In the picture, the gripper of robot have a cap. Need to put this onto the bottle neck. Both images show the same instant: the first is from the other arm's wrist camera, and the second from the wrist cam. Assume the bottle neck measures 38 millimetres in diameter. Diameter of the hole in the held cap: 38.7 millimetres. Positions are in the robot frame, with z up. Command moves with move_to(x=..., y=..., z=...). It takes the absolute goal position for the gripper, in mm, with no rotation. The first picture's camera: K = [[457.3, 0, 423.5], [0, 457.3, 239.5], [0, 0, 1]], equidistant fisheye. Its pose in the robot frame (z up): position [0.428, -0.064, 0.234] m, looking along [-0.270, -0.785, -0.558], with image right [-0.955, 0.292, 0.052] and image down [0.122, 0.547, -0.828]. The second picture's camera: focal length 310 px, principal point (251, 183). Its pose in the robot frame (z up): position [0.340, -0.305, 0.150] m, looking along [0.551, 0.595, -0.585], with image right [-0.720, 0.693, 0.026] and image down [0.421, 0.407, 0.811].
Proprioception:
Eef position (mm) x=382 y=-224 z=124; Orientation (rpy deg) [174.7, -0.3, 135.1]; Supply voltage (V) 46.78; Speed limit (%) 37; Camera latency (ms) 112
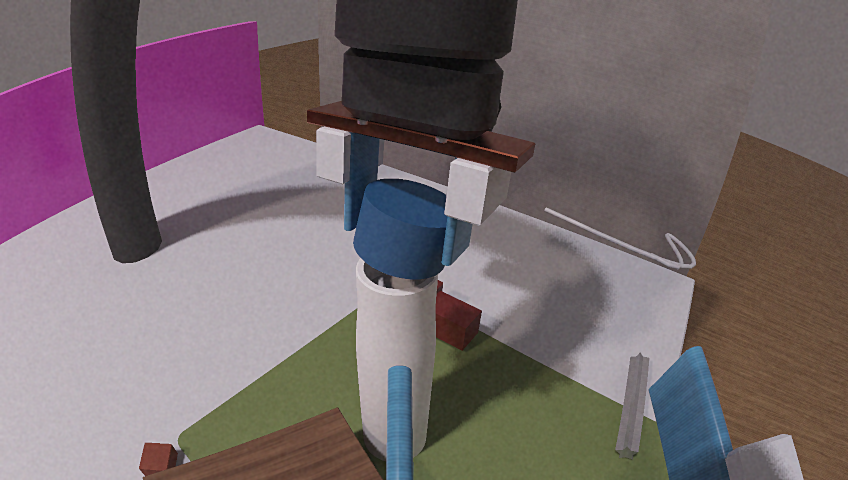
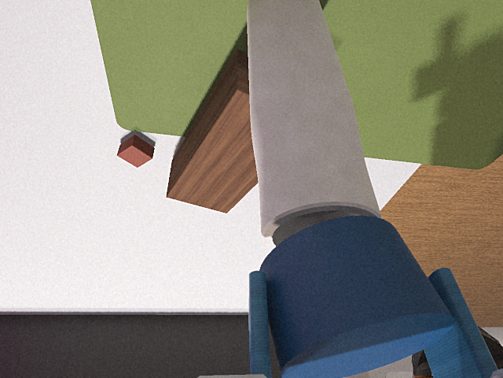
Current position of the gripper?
x=382 y=-224 z=124
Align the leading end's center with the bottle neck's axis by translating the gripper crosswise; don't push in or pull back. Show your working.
Now at x=382 y=-224 z=124
Move by x=1 y=0 z=0
x: 382 + 1 = 383
y: -224 + 0 = -224
z: 124 + 0 = 124
So: move_to(x=383, y=-224, z=124)
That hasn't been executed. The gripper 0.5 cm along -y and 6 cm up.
move_to(x=382, y=-229, z=184)
